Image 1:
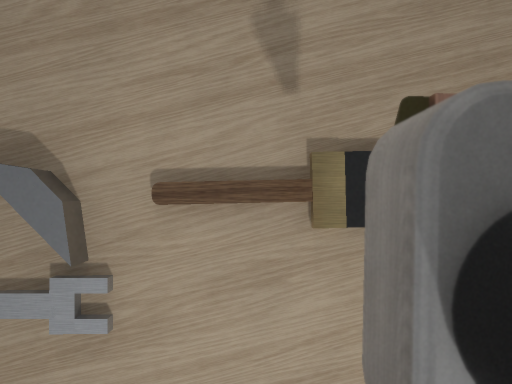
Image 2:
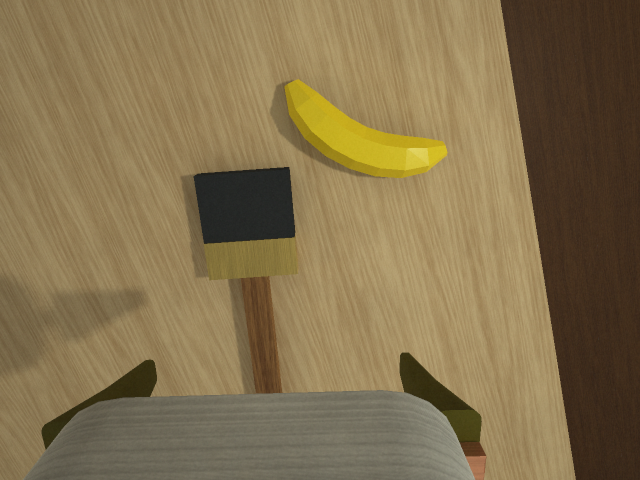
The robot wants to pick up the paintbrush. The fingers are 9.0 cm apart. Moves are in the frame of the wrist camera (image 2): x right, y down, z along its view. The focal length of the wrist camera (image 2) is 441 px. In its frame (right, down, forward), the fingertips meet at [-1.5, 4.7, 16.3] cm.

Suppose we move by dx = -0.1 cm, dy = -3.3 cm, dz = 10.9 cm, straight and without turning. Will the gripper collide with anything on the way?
No.

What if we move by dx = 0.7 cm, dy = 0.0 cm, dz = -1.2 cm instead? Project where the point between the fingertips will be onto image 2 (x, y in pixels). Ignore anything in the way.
[296, 376]

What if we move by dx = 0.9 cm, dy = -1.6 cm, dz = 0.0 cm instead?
[301, 323]

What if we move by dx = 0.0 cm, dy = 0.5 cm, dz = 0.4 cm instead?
[279, 376]
